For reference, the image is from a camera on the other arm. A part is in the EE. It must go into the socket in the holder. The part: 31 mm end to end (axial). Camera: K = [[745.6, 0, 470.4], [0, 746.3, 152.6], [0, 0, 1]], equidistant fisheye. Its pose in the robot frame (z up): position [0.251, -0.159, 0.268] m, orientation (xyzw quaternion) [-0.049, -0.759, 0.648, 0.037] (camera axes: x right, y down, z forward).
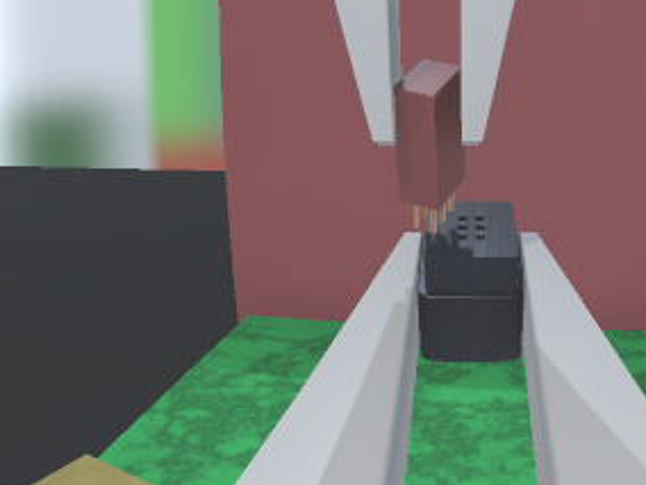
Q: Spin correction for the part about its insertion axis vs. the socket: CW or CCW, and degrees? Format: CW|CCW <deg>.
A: CCW 24

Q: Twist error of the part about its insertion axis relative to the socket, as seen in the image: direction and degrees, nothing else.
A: clockwise 24°

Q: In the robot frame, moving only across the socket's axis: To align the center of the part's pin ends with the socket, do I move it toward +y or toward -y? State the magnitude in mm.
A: 0.3 mm +y

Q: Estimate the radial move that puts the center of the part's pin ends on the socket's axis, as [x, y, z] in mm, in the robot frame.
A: [-7.0, 0.3, 0.1]

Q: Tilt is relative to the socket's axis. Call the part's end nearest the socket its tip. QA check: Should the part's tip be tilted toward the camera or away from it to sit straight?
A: The tip should be tilted 9° toward the camera.

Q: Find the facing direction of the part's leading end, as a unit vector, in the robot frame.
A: [-0.05, -0.43, -0.90]

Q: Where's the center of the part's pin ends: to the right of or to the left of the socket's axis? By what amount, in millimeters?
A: 7.0 mm left

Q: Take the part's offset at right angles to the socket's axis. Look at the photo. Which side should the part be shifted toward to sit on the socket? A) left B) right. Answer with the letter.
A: B

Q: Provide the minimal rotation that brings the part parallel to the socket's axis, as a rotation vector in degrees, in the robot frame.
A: [9, -2, 0]

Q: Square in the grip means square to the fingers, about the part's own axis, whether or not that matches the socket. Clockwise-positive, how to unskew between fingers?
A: -24°

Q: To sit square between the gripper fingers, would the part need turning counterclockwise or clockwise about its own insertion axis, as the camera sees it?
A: Counterclockwise

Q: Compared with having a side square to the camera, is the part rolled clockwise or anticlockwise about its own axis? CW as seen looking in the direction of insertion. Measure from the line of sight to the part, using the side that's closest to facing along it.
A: Clockwise
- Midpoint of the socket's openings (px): (470, 227)
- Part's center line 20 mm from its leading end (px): (430, 129)
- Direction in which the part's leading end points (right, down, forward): [0.01, 0.82, 0.57]
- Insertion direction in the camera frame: [0.00, 0.90, 0.43]
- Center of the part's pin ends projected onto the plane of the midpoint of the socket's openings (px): (434, 229)
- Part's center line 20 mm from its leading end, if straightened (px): (432, 121)
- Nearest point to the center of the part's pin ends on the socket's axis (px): (470, 216)
